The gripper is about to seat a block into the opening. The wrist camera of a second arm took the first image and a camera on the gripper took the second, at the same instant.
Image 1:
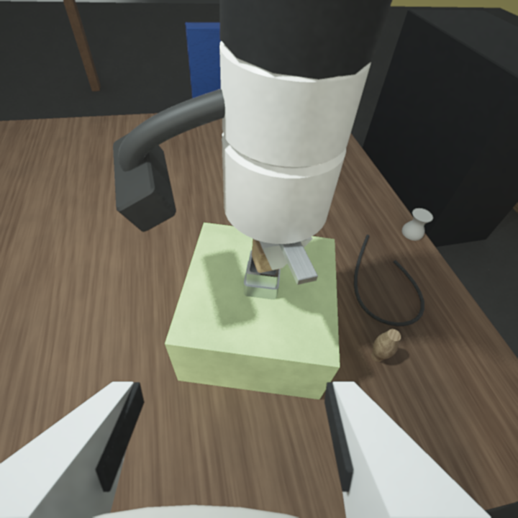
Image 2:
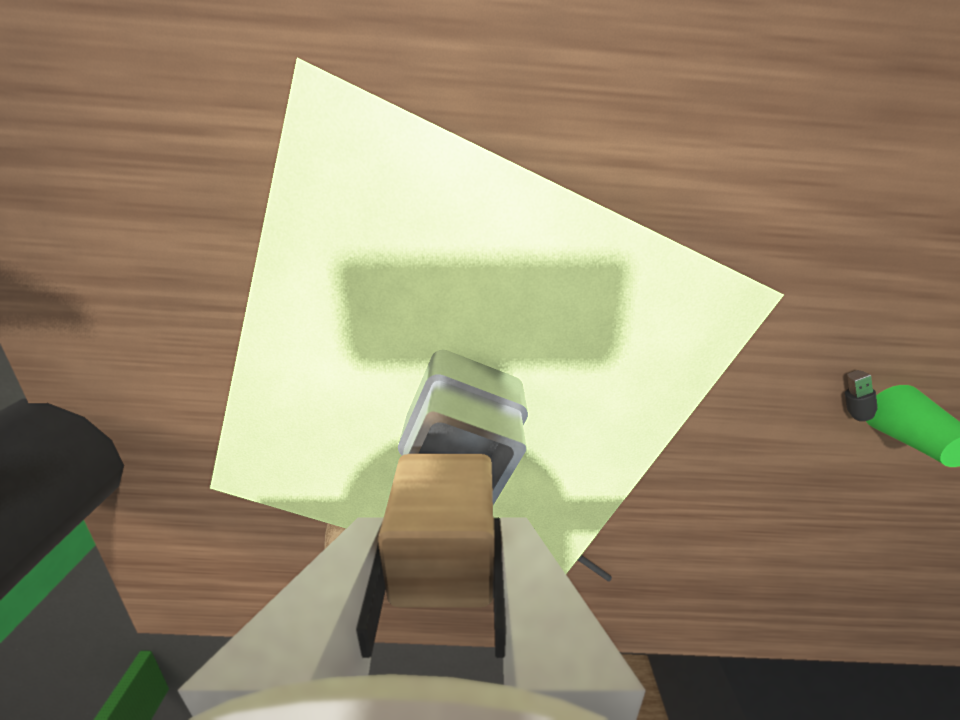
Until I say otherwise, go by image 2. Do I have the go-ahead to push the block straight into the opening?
Not yet. Turn the block 23.5° clockwise, as seen from its tail end. Move the block 2.9 mm to the right and 1.6 mm nearer to the camera. Then push it straight in.
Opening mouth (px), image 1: (263, 263)
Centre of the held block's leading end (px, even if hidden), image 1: (266, 261)
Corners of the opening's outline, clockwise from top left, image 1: (252, 251), (277, 255), (275, 275), (249, 271)
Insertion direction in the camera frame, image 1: [-0.07, 0.64, 0.77]
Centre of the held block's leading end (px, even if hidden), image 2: (446, 487)
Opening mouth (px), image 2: (459, 467)
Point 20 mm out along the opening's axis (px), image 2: (455, 526)
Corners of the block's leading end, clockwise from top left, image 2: (402, 454), (487, 454), (487, 517), (408, 517)
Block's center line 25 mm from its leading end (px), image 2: (437, 574)
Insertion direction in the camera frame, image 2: [0.00, -0.44, 0.90]
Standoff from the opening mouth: 6.2 mm
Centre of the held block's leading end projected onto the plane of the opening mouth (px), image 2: (448, 471)
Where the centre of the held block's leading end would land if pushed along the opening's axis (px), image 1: (266, 265)

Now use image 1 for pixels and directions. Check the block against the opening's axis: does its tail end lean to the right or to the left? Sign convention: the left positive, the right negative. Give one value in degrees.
0.0
